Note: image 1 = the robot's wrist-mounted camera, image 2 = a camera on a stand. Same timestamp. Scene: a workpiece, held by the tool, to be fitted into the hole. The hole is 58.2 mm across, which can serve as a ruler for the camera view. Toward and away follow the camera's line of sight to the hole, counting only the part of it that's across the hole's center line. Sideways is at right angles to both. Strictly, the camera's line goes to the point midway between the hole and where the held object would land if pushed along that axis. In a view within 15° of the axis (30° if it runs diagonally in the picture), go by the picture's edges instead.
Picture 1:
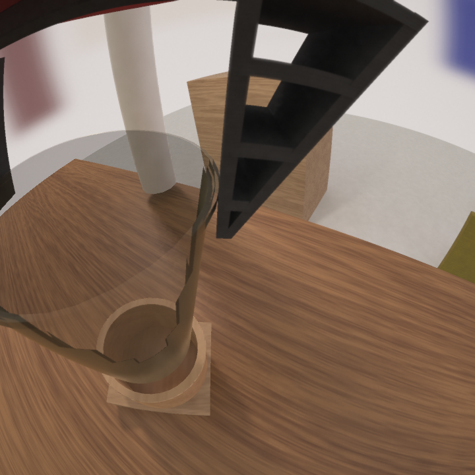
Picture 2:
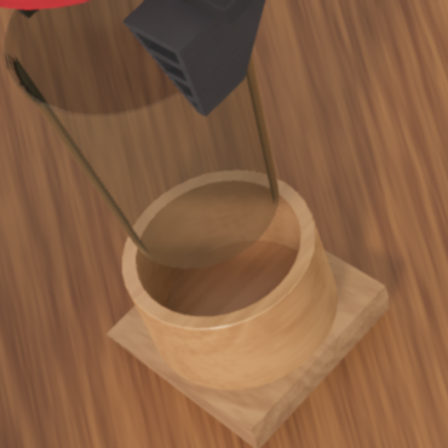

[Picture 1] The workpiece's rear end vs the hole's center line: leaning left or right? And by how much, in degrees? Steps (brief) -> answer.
Tip at x=140, y=334
50 mm back along its center line: x=107, y=275
If it were straight, that would be at x=106, y=275
The difference has a component of 0.6 px right
At about 2.8 px/mm, that's 0.6 / 2.8 = 0.2 mm
Its rear end leans asin(0.2 / 50) = 0° that way
Answer: 0°
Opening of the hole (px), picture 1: x=148, y=346
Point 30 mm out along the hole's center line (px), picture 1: x=135, y=324
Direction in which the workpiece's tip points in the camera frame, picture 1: [-0.10, 0.72, 0.69]
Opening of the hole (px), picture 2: x=217, y=247
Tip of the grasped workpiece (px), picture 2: x=202, y=205
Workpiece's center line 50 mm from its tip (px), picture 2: x=159, y=104
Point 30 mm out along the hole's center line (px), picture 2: x=194, y=192
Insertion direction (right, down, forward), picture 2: [0.15, 0.52, 0.84]
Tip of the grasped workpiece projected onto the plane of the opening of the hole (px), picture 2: x=219, y=244
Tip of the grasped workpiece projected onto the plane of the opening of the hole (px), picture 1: x=149, y=347
